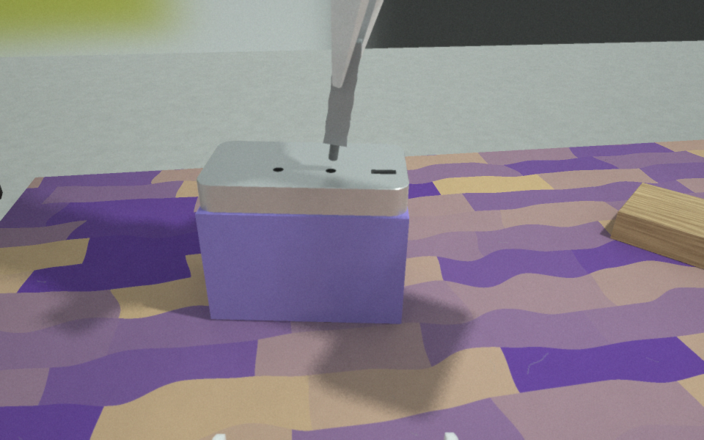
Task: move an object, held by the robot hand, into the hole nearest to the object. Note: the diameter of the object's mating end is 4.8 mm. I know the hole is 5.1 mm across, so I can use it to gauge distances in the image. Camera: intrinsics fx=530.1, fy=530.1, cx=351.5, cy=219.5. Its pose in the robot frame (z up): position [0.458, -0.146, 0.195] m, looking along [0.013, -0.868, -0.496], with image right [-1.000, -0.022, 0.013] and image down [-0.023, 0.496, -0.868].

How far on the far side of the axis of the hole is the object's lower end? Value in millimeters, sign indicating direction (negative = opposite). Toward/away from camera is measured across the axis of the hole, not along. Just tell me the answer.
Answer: +1
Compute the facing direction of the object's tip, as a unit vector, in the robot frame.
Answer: [0.13, -0.15, -0.98]
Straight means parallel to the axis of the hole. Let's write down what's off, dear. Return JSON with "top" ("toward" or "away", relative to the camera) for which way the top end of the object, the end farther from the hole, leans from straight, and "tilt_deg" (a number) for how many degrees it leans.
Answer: {"top": "toward", "tilt_deg": 9}
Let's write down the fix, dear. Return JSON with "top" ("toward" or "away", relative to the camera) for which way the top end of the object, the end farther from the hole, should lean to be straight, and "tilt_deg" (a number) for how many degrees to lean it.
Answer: {"top": "away", "tilt_deg": 9}
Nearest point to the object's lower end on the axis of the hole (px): (330, 159)
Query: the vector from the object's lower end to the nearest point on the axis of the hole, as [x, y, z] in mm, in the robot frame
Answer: [1.0, 1.2, 0.0]
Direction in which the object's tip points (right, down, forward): [-0.14, 0.77, 0.62]
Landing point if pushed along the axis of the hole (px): (333, 169)
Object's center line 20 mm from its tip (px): (337, 123)
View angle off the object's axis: 58 deg
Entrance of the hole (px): (330, 170)
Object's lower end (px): (332, 158)
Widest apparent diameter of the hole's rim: 10 px
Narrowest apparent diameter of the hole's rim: 4 px
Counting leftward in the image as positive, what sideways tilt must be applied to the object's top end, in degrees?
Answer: 7°
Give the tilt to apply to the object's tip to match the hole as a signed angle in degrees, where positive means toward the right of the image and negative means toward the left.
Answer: +7°
